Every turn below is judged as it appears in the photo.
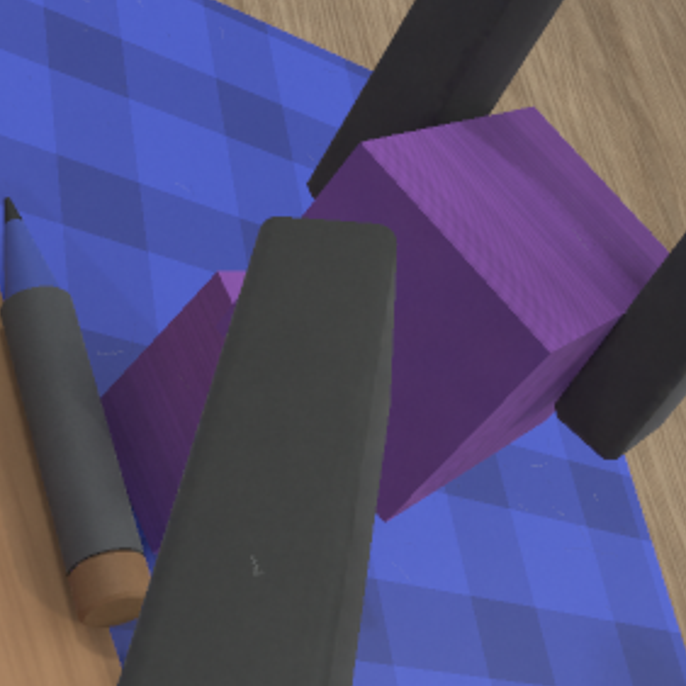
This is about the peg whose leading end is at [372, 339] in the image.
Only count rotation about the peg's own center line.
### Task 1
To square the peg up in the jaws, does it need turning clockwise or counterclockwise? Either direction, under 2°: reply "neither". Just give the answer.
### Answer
Counterclockwise

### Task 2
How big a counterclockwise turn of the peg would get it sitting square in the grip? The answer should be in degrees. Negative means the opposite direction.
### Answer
7
